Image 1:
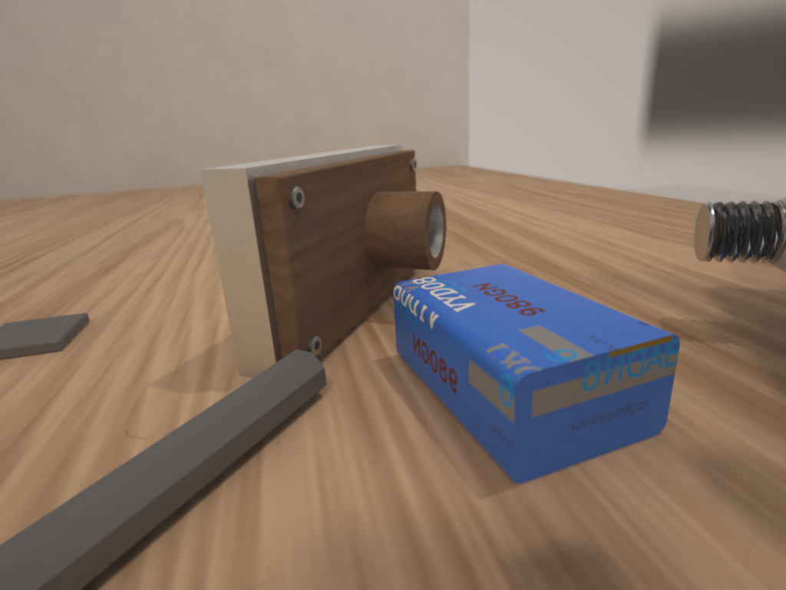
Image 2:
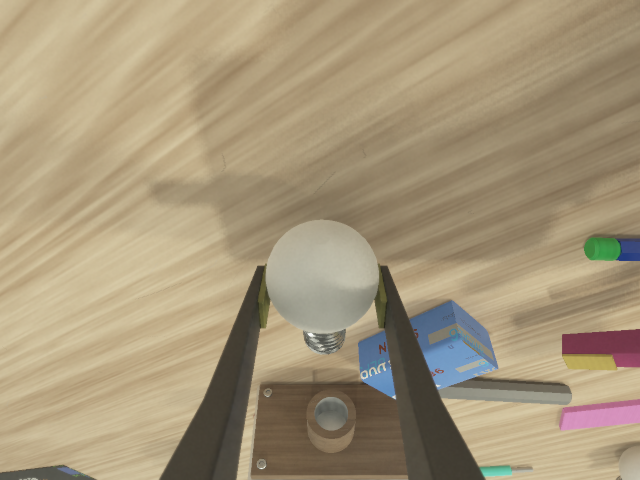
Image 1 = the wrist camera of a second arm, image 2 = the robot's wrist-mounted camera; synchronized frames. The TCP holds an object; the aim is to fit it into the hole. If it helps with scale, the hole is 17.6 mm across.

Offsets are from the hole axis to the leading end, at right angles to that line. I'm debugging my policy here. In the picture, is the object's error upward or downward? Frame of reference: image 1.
Upward

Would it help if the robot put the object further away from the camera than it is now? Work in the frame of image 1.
No

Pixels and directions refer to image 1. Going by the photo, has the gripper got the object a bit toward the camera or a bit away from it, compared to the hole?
A bit away from the camera, 4 mm.
